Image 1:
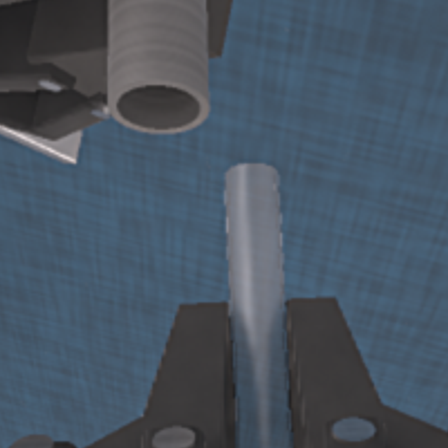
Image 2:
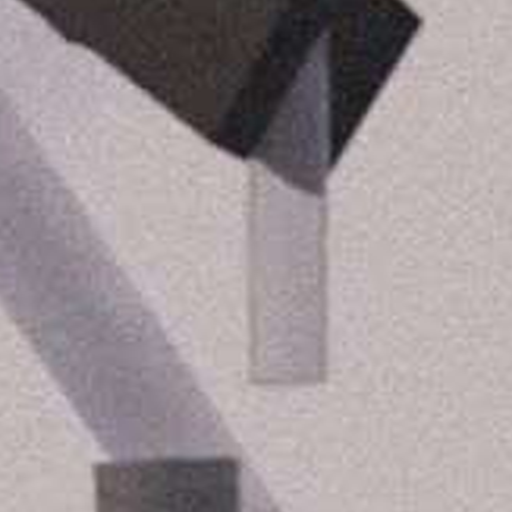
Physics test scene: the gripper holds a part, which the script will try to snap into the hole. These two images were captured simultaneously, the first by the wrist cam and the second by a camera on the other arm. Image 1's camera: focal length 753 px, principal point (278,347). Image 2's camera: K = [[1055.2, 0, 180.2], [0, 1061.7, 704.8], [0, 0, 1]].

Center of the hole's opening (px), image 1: (159,108)
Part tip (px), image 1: (251,175)
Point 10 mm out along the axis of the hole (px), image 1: (159,164)
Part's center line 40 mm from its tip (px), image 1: (262,407)
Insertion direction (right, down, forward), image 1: [-0.05, -0.97, 0.23]
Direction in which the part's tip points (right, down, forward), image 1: [-0.05, -0.97, 0.22]
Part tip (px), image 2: (288,382)
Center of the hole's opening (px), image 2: (166,460)
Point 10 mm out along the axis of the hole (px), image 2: (162,366)
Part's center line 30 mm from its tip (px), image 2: (286,100)
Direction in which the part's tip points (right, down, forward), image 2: [0.03, 0.98, 0.19]
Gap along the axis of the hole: 8.6 mm
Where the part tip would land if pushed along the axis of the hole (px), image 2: (289,458)
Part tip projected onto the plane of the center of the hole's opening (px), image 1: (249,129)
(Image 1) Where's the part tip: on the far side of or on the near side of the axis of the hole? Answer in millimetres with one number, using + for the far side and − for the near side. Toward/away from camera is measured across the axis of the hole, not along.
+6.8
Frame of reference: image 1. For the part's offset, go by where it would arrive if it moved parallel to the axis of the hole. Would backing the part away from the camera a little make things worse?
Yes
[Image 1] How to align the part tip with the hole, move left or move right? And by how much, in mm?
Left, 15.0 mm
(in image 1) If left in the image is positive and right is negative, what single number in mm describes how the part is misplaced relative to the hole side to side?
-15.0 mm
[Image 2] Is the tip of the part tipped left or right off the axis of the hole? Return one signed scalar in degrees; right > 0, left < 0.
0
